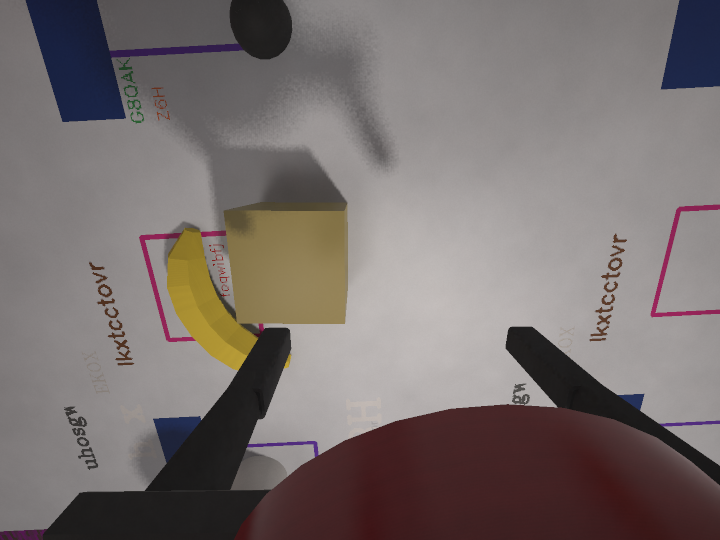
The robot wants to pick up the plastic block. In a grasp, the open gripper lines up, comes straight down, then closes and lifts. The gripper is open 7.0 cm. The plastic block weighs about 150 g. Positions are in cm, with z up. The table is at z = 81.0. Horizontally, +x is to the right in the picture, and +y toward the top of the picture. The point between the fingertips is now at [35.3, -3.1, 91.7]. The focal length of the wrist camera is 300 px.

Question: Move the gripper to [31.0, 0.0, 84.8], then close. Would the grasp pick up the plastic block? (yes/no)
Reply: yes
